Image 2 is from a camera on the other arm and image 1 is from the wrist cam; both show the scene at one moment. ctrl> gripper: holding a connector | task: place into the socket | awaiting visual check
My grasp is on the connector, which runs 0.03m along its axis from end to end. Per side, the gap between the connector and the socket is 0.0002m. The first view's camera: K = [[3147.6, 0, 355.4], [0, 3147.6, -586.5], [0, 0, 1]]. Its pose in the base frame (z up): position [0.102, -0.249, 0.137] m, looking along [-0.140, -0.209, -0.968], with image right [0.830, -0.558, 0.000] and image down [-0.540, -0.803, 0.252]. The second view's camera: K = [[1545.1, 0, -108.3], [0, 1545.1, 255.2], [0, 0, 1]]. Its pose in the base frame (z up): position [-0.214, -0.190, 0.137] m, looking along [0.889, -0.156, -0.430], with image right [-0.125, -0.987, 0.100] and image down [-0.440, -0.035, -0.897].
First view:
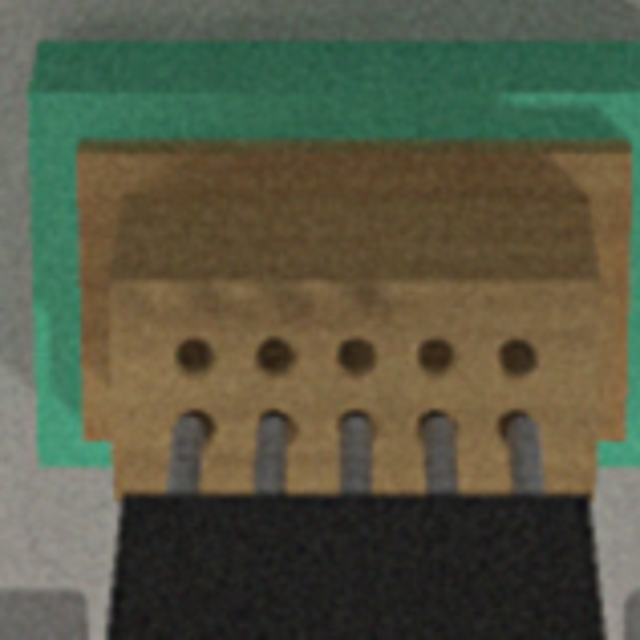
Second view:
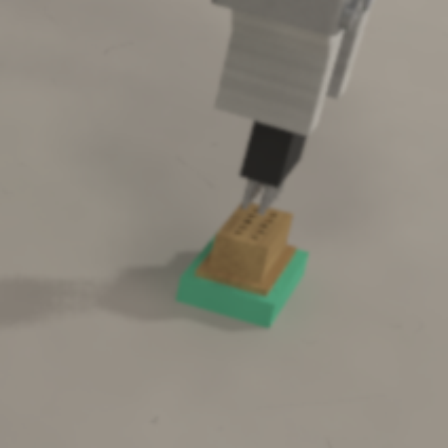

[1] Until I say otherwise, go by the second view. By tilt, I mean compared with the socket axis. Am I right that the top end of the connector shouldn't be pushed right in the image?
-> Yes
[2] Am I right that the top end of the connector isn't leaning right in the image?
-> No
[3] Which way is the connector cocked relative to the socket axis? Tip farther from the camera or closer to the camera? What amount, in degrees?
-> 0.5° farther
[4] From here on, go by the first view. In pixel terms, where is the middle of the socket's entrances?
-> (354, 393)
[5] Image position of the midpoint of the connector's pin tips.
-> (355, 466)
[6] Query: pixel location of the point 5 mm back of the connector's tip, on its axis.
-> (355, 542)
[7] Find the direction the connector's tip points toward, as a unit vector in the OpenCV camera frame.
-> [0.00, -0.30, 0.95]
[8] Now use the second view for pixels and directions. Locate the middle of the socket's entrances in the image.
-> (255, 223)
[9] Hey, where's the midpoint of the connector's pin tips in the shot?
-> (261, 199)
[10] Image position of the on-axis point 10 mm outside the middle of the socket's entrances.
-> (265, 178)
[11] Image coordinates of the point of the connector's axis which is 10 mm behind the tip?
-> (273, 154)
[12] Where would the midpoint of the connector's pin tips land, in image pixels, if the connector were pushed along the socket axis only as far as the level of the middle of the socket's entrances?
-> (256, 223)
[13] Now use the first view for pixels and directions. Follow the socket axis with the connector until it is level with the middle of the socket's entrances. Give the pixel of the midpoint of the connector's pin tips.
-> (355, 395)
